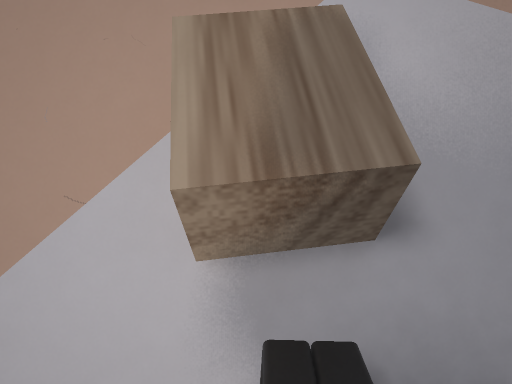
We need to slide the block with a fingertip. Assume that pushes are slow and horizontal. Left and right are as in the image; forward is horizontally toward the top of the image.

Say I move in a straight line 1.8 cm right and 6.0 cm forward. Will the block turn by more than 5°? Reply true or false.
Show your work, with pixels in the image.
The push goes from (308, 374) to (351, 150).
In the image, it goes mostly up.
The center of mass is at (272, 127). Projected to the push's height, it's at (271, 138).
The push's line passes right of the center of mass.
Pushing up, right of the center of mass, turns it counterclockwise.
Answer: true
